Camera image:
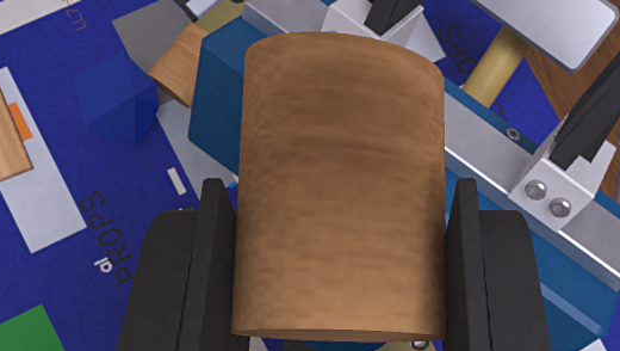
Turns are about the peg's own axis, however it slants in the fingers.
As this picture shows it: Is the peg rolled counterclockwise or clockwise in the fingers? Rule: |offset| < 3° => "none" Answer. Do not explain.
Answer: clockwise

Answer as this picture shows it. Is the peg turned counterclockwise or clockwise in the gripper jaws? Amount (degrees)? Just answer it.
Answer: clockwise, 19°

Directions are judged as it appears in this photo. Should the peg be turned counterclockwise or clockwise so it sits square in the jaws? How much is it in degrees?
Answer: counterclockwise, 19°
